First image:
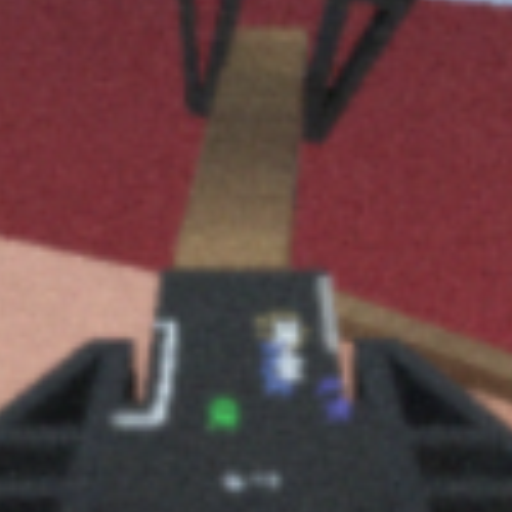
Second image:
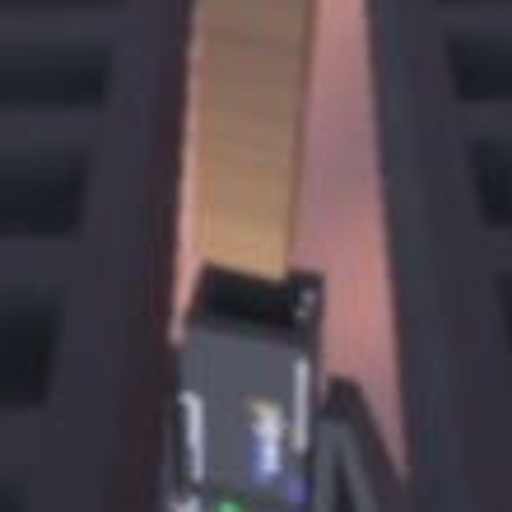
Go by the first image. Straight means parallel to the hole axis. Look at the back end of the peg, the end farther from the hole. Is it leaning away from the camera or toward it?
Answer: Toward it
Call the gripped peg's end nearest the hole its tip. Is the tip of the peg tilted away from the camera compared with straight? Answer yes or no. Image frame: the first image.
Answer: yes
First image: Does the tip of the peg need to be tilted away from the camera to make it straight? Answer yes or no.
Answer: no
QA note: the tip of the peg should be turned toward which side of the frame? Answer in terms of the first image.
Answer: Right
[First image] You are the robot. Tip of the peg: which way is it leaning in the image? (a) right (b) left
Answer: b
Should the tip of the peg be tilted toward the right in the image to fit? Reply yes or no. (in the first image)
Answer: yes
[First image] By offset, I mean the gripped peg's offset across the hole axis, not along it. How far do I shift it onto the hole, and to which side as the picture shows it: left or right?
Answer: 2 mm to the right
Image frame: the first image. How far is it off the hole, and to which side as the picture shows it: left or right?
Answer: 2 mm to the left
